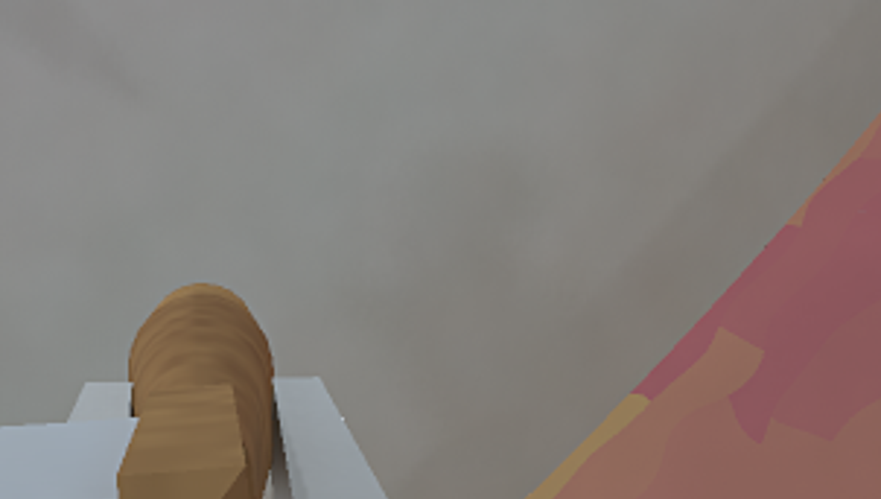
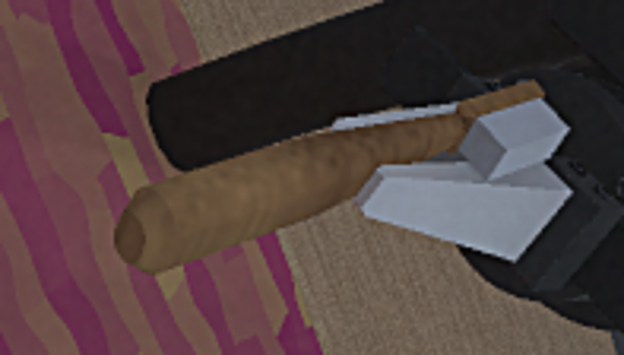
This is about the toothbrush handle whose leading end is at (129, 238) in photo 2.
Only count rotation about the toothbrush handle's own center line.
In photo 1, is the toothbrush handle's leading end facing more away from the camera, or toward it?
Away
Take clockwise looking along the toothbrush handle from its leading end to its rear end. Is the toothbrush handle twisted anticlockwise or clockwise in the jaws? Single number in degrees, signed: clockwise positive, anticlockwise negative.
4.1
